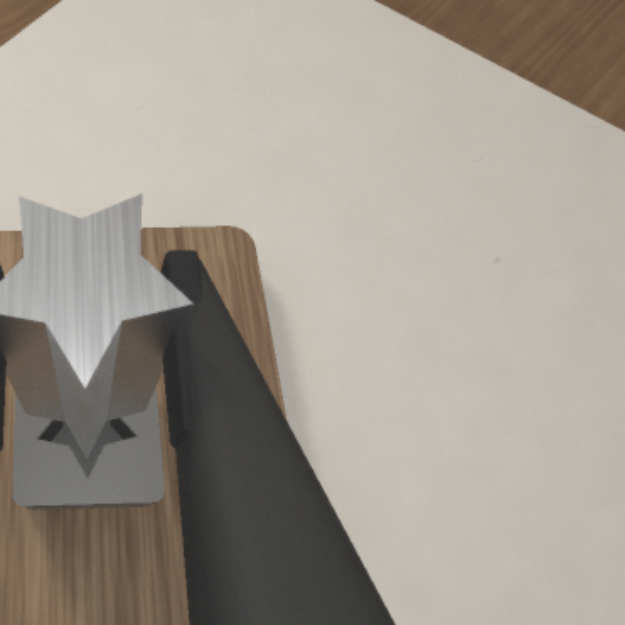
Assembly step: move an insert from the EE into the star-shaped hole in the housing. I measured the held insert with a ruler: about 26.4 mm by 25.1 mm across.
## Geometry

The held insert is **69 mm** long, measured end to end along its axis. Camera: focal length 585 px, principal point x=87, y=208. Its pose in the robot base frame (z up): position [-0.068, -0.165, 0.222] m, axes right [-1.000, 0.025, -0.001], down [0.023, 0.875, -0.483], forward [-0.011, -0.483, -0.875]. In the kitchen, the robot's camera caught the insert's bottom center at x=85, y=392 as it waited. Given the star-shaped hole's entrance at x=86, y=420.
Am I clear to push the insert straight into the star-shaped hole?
Yes. It's lined up and straight, so guide it straight in.

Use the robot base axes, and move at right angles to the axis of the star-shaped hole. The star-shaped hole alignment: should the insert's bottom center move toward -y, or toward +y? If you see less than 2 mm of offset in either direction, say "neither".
neither

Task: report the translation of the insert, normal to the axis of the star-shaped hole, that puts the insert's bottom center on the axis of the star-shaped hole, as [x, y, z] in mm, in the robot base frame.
[-0.3, 0.0, 0.0]

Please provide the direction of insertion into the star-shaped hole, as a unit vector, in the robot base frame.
[0.00, 0.00, -1.00]

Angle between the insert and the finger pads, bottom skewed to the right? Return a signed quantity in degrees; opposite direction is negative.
0

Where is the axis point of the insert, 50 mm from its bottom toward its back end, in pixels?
x=83, y=322

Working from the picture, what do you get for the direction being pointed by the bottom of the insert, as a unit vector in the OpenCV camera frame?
[0.00, 0.49, 0.87]

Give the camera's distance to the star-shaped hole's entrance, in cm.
17.6 cm

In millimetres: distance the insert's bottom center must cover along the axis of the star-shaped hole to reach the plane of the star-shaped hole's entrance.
Can't tell exactly when looking along the axis: probably 24 to 42 mm. A side view would help.

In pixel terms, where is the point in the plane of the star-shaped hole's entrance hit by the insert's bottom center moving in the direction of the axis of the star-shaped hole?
x=85, y=420

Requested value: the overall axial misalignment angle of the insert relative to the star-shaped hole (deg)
0 degrees
